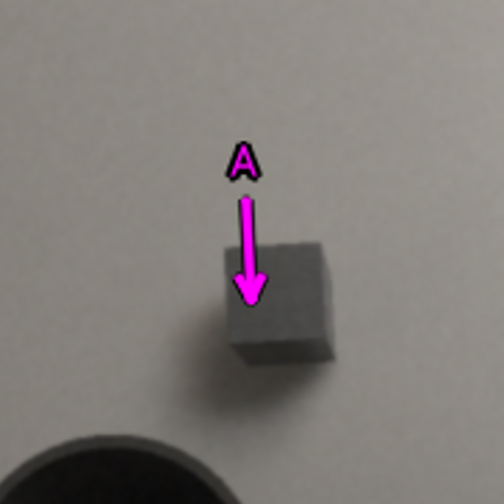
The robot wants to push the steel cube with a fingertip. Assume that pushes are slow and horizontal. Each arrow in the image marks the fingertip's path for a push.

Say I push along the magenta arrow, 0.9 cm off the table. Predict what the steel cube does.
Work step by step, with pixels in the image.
The push goes from [246, 201] to [251, 299].
In the image, it goes mostly down.
The center of mass is at [282, 307]. Projected to the push's height, it's at [286, 314].
The push's line passes left of the center of mass.
Pushing down, left of the center of mass, turns it counterclockwise.
Answer: It slides, and turns counterclockwise by about 25° (seen from above).
